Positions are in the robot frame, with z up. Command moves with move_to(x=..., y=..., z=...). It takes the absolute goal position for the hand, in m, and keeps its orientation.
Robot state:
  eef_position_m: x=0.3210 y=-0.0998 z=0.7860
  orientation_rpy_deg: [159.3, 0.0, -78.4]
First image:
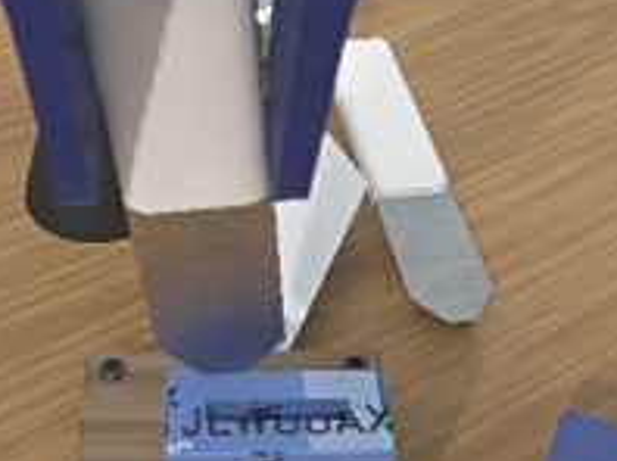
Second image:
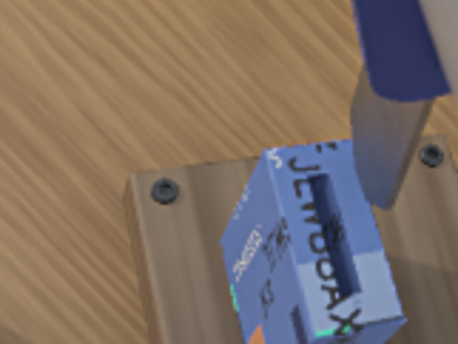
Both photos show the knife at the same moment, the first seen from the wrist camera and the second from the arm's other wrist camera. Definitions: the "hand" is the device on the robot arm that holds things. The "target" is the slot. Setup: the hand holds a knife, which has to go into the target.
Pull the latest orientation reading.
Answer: [159.3, 0.0, -78.4]
